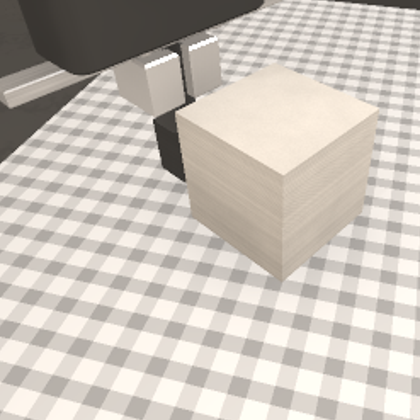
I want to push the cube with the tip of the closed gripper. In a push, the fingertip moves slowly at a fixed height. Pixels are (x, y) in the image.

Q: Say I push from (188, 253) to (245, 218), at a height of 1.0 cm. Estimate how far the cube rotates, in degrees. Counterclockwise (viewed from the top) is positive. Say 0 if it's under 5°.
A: 0
